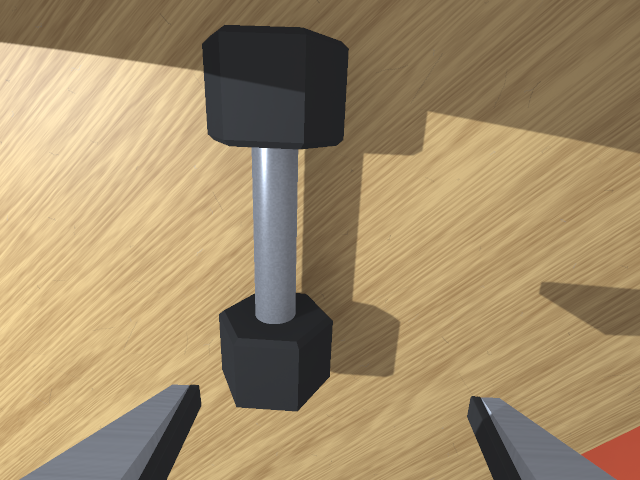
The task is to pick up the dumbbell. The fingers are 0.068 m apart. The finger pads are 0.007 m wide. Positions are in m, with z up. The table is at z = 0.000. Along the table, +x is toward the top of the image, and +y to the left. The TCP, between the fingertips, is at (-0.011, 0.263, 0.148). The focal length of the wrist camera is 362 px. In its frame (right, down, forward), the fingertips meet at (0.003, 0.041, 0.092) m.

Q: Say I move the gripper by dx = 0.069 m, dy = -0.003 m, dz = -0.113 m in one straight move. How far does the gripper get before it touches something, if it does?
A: About 0.104 m

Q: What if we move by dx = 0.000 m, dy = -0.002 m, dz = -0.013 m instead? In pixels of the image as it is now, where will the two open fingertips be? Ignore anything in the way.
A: (221, 361) and (458, 370)

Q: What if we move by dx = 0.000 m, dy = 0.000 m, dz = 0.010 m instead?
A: (187, 425) and (485, 439)

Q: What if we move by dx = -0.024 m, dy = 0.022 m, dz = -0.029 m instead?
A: (178, 385) and (368, 392)
